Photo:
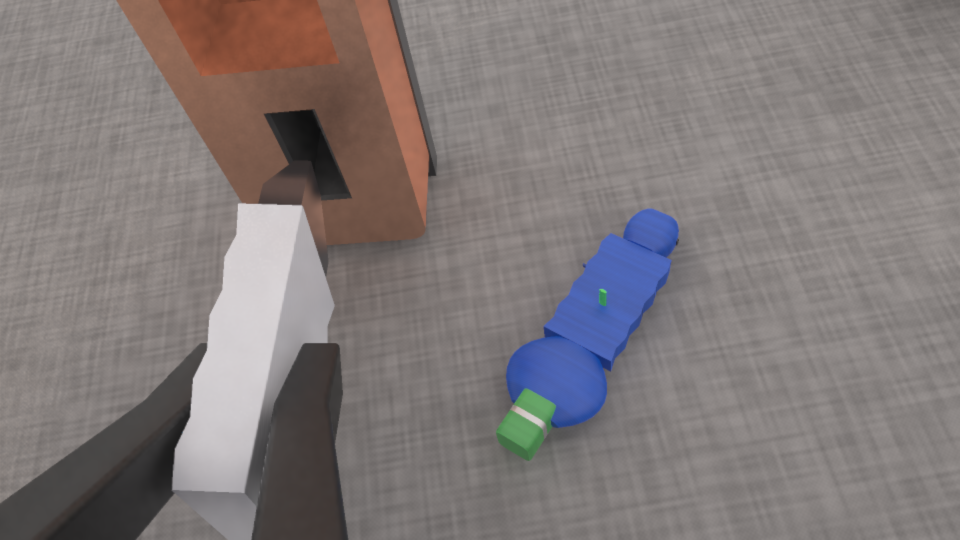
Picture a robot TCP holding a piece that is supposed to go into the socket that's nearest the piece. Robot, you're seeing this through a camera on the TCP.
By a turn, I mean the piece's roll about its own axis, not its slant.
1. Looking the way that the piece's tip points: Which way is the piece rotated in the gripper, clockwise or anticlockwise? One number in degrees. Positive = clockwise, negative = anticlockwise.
0
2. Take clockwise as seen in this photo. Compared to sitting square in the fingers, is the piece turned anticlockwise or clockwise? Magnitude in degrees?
0°
